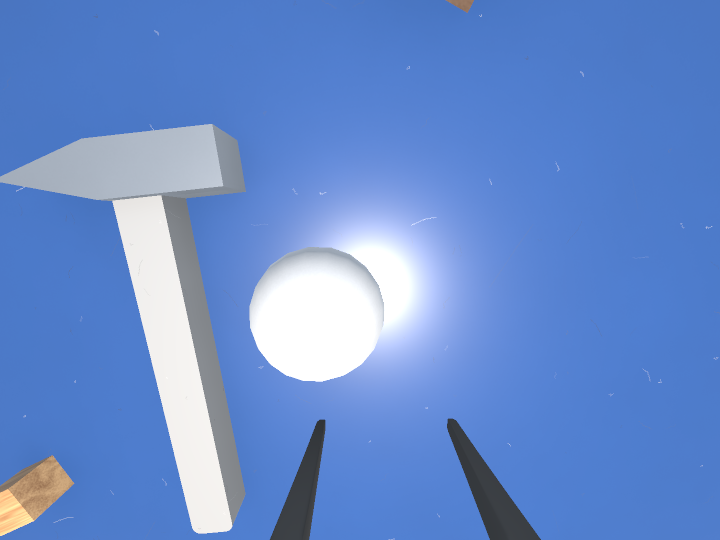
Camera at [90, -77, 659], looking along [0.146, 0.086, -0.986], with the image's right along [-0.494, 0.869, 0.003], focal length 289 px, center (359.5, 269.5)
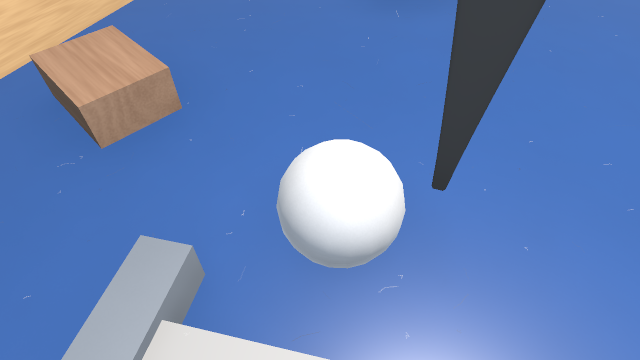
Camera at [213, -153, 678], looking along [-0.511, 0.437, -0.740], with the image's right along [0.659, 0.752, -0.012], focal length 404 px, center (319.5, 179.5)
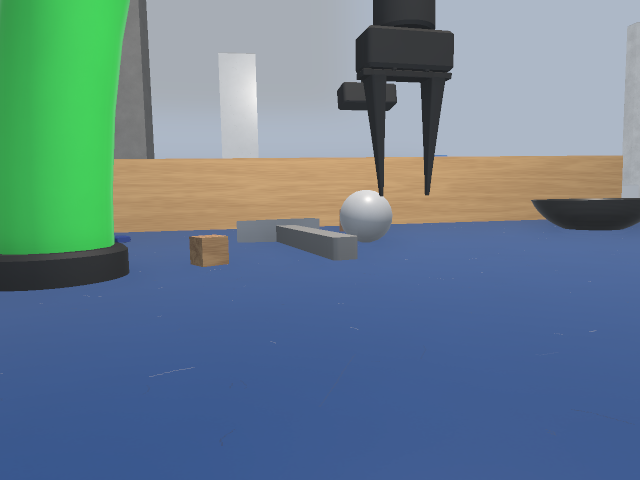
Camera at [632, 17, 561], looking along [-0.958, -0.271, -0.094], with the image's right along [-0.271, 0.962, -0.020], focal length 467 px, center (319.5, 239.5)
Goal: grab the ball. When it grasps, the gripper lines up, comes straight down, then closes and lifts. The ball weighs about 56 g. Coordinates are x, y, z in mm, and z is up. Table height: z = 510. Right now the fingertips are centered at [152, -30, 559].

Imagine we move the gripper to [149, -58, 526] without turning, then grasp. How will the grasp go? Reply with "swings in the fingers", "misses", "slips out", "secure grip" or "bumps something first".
bumps something first

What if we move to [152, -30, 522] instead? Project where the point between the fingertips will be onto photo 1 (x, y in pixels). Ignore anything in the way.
[379, 374]

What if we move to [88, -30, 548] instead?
[467, 275]

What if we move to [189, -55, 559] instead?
[284, 468]

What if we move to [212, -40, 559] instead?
[291, 525]
